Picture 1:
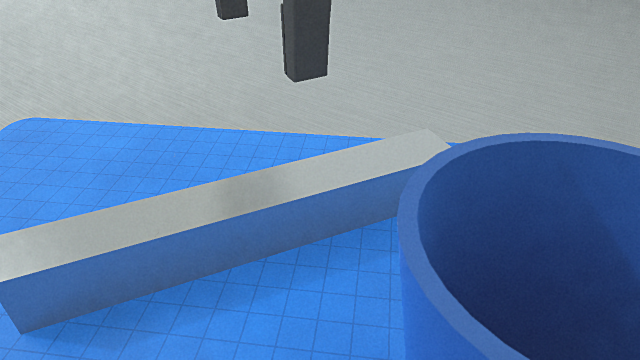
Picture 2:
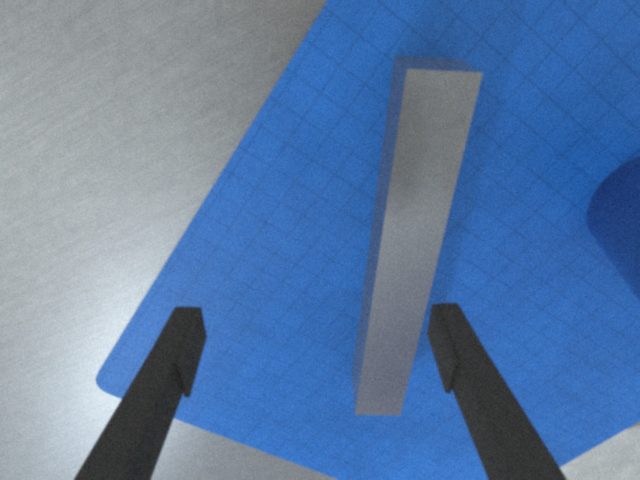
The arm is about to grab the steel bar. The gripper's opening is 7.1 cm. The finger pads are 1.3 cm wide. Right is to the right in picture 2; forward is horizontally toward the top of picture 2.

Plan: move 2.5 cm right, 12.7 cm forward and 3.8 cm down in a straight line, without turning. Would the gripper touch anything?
No.
